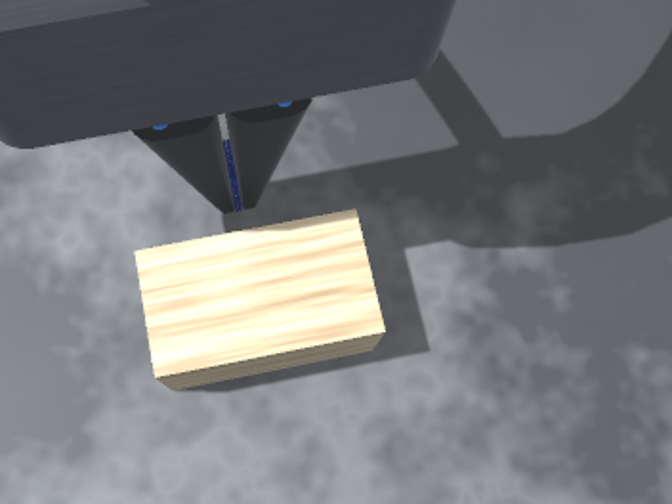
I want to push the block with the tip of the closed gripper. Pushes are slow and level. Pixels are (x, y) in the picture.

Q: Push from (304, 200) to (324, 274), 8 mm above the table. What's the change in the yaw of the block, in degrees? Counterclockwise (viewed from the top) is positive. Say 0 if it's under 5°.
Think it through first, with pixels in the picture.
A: In the picture, it goes mostly down.
The center of mass is at (260, 303). Projected to the push's height, it's at (261, 310).
The push's line passes right of the center of mass.
Pushing down, right of the center of mass, turns it clockwise.
Answer: -25
